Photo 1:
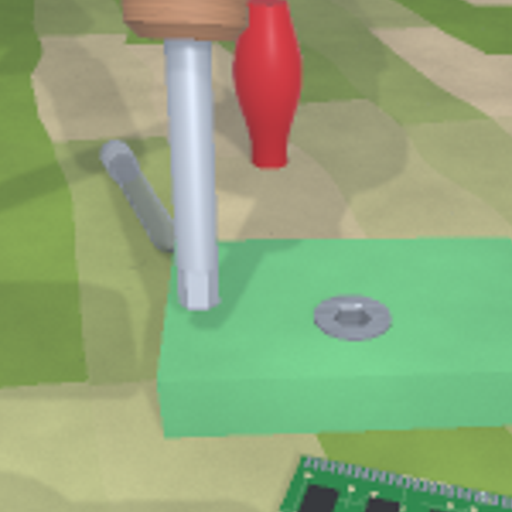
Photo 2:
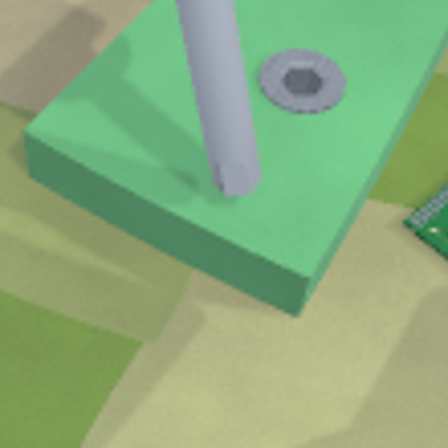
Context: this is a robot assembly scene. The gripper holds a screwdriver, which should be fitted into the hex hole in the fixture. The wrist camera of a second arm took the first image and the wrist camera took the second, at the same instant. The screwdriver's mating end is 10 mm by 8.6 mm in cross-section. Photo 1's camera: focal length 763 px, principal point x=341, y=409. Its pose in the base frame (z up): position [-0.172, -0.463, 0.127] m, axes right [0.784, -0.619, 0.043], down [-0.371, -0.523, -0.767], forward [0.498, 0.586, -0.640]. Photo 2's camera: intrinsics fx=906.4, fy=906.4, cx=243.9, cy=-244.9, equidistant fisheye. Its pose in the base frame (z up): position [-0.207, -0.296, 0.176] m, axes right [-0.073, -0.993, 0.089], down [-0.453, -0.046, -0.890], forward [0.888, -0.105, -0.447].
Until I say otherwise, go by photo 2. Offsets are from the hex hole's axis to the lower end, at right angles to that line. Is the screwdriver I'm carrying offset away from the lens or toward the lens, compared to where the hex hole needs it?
It's offset toward the lens.

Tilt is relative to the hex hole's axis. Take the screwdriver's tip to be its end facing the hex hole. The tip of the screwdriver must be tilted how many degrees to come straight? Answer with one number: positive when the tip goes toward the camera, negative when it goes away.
-6°

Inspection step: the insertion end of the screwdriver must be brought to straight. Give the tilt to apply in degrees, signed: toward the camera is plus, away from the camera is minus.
-6°

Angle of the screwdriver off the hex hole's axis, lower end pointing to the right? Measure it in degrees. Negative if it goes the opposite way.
+13

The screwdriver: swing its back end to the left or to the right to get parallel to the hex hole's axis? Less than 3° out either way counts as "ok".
Right

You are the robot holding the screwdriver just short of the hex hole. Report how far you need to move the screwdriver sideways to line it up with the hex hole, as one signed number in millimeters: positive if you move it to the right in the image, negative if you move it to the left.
+10.0 mm

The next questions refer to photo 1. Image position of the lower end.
x=199, y=305

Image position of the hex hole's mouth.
x=352, y=315

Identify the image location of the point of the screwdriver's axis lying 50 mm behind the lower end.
x=189, y=87

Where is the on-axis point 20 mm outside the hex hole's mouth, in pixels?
x=356, y=246

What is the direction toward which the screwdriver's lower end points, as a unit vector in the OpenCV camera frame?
[-0.04, 0.90, 0.43]

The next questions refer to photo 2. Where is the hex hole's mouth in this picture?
x=302, y=78

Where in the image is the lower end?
x=238, y=182

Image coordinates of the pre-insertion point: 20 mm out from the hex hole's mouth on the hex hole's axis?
x=314, y=18

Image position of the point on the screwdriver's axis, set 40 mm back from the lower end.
x=209, y=27

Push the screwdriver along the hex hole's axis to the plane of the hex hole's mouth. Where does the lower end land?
x=235, y=198

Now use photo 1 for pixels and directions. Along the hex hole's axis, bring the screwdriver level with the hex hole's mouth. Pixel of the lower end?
x=201, y=325

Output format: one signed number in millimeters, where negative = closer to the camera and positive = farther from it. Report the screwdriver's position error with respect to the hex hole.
-4.5

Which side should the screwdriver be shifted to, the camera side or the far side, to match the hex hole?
The far side, 4.5 mm.
